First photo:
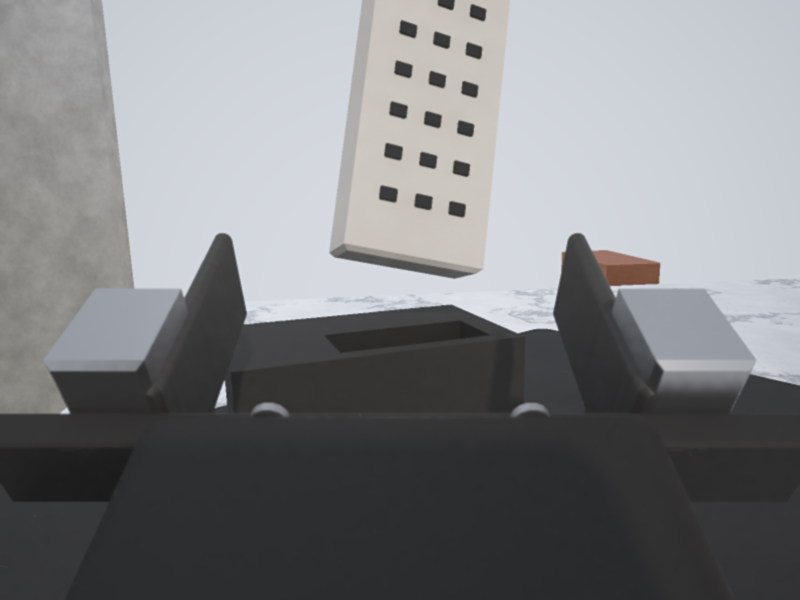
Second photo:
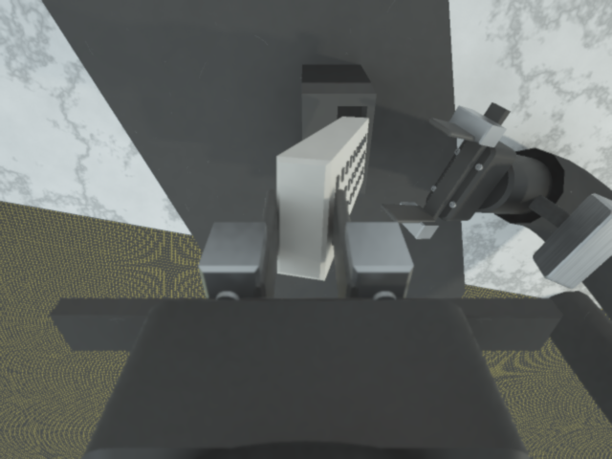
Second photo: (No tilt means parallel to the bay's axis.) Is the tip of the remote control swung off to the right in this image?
Yes.
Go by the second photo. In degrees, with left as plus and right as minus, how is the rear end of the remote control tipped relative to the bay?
+9°
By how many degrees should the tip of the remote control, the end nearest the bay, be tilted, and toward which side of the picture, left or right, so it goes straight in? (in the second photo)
9° to the left
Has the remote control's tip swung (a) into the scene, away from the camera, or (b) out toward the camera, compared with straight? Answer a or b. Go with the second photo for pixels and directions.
a
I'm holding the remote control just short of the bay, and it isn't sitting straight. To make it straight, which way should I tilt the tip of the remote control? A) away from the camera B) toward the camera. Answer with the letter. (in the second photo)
B
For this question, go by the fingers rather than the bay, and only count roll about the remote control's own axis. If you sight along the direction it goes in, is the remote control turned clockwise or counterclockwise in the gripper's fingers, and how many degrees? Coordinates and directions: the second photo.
Clockwise, 2 degrees
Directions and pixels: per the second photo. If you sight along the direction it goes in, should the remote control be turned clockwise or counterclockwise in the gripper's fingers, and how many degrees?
Counterclockwise, 2 degrees
